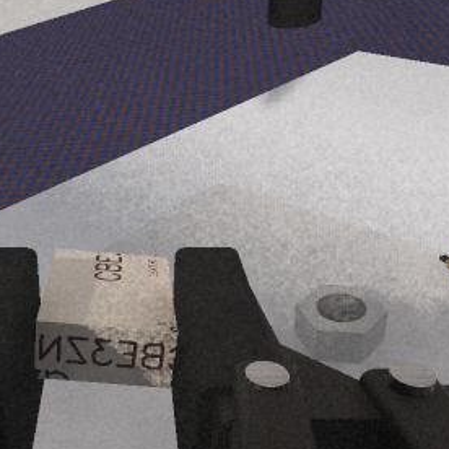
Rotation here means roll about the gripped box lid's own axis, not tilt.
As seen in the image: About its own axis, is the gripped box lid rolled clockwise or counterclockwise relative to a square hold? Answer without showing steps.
Clockwise
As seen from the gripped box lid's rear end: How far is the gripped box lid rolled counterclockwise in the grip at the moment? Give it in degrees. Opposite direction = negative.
-5
